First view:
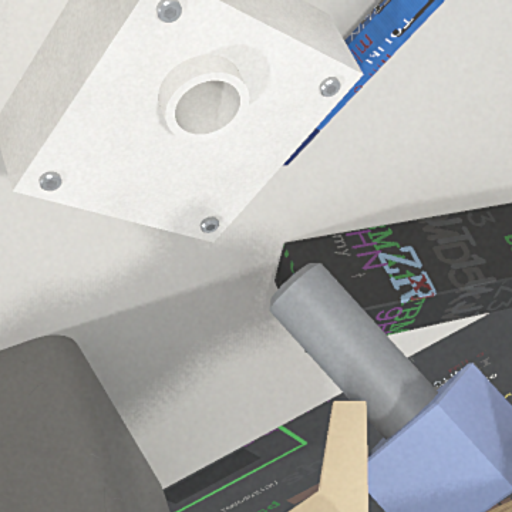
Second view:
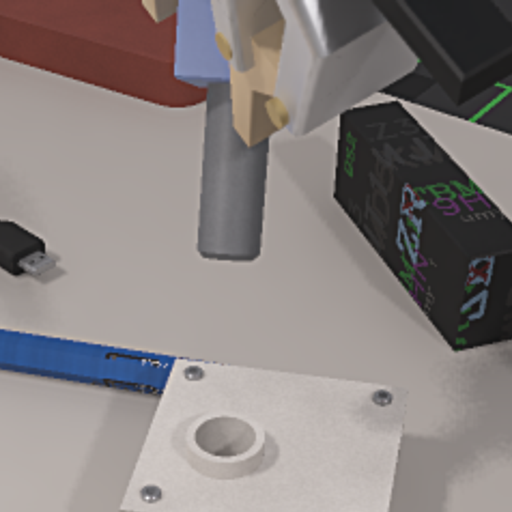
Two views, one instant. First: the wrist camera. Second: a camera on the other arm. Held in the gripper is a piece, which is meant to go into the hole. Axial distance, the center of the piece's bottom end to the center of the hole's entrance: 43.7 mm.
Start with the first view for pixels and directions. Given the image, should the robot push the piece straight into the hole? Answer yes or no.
No. Tilt the piece's back end 18.1° left and 23.6° closer to the camera, pivoting on its tip. Shift the piece 1 mm left and 1 mm closer to the camera. Then push it straight in.
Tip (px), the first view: [290, 282]
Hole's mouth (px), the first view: [207, 108]
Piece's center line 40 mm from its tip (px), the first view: [446, 453]
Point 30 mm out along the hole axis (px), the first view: [259, 223]
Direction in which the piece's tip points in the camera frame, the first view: [-0.67, -0.74, 0.05]
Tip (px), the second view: [228, 258]
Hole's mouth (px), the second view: [225, 436]
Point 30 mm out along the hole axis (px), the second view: [227, 321]
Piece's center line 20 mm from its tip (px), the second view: [235, 149]
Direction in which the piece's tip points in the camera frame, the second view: [-0.06, 0.95, 0.31]
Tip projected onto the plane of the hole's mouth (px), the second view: [225, 432]
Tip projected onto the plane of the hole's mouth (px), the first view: [213, 109]
